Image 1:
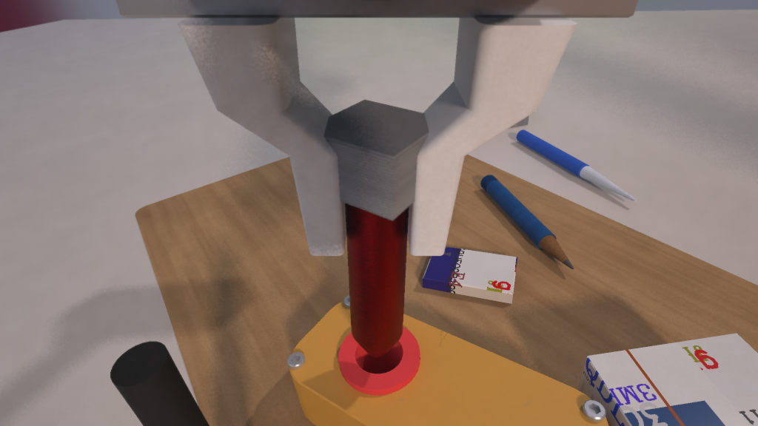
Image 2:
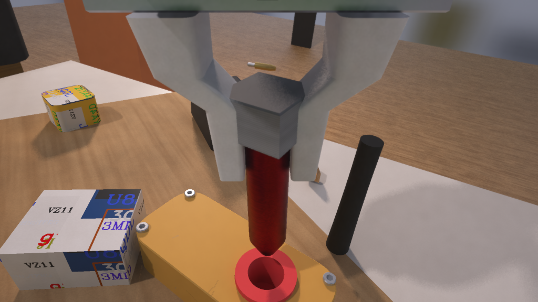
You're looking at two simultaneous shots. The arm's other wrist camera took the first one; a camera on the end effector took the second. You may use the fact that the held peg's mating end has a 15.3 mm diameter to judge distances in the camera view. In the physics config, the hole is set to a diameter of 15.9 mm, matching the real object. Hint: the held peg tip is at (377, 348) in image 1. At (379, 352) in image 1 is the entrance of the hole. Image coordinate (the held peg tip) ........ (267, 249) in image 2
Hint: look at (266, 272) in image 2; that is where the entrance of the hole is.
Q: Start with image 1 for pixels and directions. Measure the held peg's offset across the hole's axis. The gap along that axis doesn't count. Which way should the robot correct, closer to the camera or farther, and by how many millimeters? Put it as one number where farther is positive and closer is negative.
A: +5 mm

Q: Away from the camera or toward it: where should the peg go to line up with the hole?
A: Away from it

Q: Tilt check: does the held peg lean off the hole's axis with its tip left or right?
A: left

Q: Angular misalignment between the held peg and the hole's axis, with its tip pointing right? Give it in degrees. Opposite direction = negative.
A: -5
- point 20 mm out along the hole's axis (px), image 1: (373, 310)
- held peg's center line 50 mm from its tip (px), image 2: (267, 154)
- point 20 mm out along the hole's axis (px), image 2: (270, 242)
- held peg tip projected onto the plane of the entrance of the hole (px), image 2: (265, 262)
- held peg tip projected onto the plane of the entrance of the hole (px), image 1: (379, 366)
